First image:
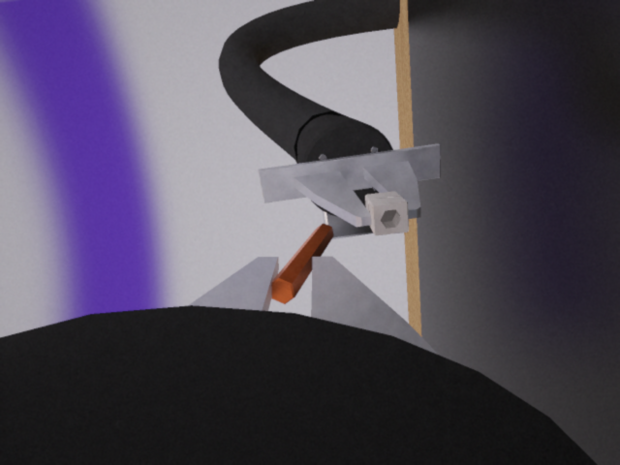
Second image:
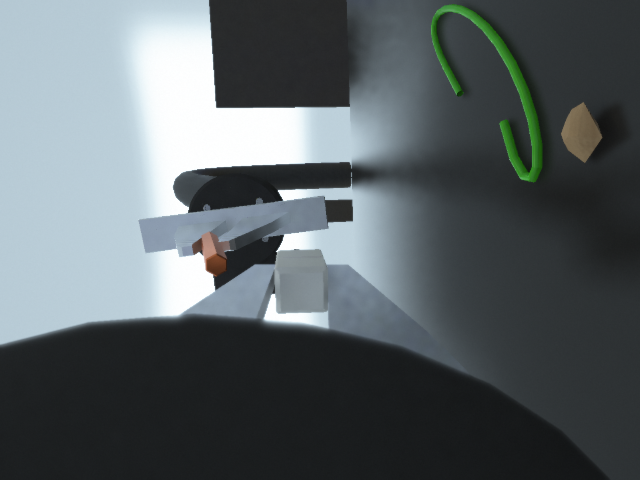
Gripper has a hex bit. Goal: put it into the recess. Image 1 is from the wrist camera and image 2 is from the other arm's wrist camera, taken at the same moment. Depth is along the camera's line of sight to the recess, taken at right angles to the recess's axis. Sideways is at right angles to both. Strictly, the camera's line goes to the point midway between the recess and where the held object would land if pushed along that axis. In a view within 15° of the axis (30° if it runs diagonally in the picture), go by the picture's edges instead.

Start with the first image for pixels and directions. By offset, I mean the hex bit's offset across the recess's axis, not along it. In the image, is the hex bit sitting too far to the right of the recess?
No
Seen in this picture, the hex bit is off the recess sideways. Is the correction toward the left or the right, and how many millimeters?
Toward the right, 27.1 mm
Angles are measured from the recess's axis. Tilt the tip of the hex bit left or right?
Left
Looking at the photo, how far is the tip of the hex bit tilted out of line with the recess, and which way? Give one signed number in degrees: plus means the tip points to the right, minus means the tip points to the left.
13°
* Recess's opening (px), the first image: (390, 219)
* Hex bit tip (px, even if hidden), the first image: (325, 232)
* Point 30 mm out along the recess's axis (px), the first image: (408, 241)
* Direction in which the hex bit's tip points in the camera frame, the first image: [0.25, -0.32, 0.91]
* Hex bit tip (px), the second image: (216, 265)
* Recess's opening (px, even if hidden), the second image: (299, 269)
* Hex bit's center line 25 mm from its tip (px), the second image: (212, 251)
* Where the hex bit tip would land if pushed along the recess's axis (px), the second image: (214, 267)
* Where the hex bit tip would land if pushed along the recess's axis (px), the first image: (324, 229)
